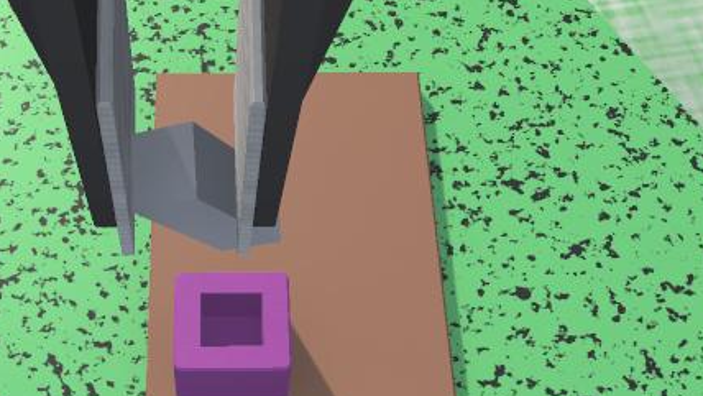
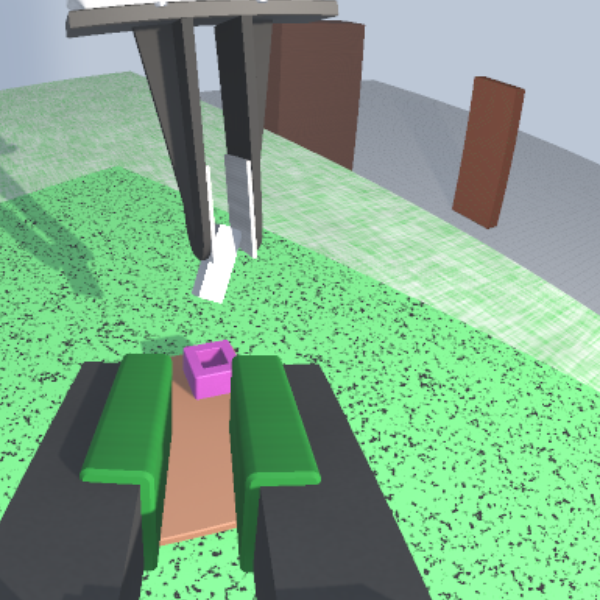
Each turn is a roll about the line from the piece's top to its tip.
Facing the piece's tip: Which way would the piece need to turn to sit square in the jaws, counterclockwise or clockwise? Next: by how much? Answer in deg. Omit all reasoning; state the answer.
3° counterclockwise

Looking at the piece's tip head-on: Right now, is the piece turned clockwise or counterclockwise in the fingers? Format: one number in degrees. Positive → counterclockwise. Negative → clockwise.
-3
